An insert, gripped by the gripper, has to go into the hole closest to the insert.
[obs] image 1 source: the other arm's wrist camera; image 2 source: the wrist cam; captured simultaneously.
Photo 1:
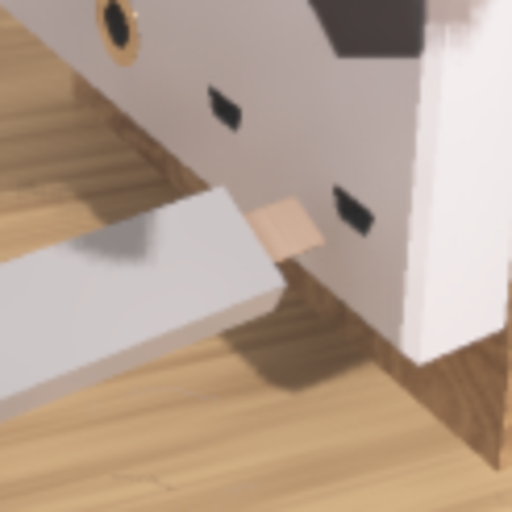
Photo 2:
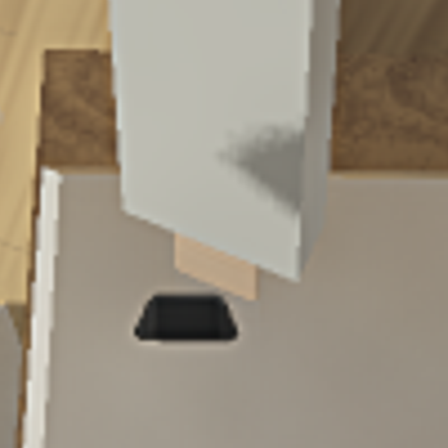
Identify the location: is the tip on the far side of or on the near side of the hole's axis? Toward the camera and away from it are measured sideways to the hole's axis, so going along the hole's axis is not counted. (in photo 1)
Far side
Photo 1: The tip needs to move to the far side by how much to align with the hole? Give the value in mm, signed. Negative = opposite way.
-3
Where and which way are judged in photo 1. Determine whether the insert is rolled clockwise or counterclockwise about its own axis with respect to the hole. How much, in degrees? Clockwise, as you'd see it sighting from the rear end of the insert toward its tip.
Clockwise, 24°
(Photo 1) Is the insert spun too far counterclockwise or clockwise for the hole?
Clockwise
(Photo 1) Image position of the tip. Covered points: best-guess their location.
[306, 225]
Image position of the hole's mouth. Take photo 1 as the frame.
[352, 212]
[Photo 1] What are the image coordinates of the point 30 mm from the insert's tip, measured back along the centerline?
[44, 325]
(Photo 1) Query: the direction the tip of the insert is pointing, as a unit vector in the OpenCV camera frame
[0.74, -0.19, 0.64]
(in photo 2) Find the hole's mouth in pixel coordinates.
[186, 317]
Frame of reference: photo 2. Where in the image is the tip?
[223, 271]
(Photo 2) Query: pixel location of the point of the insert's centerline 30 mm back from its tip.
[223, 20]
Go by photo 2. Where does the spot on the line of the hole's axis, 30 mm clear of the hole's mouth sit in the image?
[194, 79]
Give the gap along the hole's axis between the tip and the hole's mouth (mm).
4 mm
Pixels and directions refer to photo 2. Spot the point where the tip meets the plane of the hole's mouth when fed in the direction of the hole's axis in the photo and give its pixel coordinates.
[222, 299]
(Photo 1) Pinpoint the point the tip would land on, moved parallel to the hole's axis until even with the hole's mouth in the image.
[338, 213]
